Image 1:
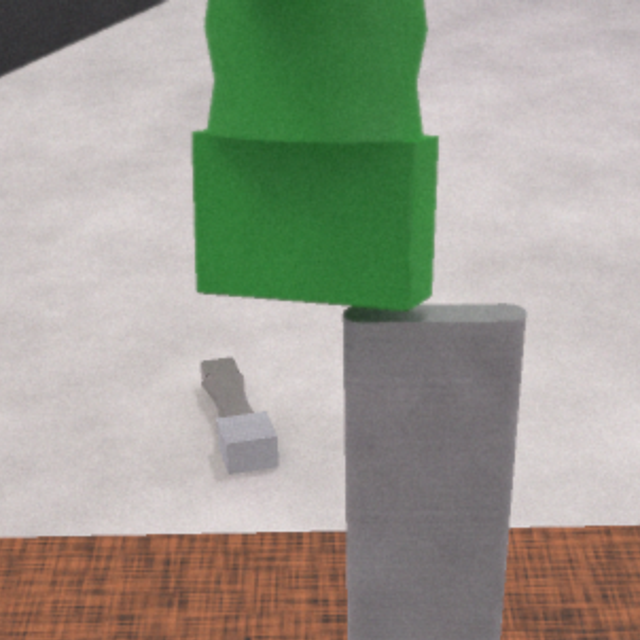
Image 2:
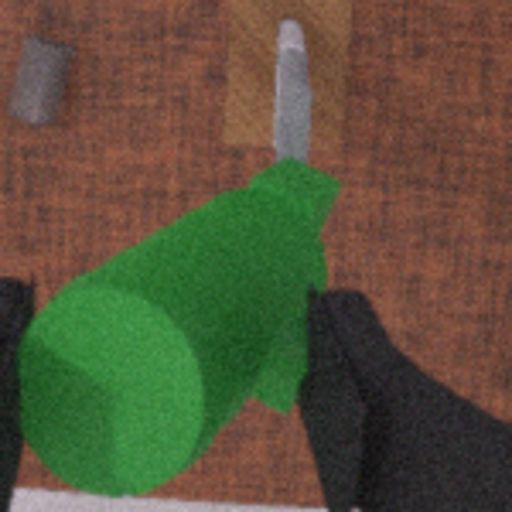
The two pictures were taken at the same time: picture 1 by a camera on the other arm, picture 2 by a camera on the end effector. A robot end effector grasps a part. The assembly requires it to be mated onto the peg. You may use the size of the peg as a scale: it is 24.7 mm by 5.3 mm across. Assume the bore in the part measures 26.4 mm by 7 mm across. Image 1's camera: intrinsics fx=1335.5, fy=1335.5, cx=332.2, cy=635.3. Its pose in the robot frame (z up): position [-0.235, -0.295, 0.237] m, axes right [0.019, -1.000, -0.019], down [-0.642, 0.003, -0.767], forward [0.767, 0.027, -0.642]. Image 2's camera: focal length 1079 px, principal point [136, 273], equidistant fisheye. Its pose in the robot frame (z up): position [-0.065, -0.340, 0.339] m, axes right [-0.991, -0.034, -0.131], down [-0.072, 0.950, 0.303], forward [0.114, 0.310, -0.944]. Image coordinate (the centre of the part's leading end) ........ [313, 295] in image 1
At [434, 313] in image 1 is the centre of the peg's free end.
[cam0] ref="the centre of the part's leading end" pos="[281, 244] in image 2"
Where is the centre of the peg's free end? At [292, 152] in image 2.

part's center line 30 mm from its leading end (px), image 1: [315, 51]
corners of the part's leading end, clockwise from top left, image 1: [193, 293], [227, 280], [433, 297], [409, 312]
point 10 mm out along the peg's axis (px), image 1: [436, 242]
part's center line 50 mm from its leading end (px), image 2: [183, 329]
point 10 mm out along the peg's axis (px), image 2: [293, 164]
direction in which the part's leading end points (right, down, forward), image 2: [0.38, -0.25, 0.89]
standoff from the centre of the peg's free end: 2.3 mm
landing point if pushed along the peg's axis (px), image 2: [281, 241]
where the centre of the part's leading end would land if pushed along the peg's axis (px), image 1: [314, 311]
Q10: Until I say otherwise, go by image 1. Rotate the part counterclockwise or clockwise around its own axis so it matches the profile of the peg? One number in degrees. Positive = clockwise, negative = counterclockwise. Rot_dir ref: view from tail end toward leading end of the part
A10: -19
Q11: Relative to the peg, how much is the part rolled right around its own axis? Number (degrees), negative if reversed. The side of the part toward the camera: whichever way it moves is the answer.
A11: -19
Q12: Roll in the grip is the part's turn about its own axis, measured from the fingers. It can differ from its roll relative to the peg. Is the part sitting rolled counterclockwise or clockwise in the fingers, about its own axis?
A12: clockwise
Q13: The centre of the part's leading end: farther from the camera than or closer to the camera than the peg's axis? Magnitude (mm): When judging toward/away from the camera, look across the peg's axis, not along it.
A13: farther, 0.8 mm
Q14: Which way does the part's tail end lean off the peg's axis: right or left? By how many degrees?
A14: right, 1°
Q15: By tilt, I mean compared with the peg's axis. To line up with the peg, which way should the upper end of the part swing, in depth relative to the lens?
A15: Toward the lens
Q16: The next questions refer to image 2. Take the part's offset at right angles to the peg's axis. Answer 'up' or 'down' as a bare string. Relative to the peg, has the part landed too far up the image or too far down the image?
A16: down
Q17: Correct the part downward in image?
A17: No
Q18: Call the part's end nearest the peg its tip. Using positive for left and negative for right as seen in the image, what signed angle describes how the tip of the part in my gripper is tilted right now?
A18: -15°
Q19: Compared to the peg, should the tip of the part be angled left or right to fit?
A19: Left.
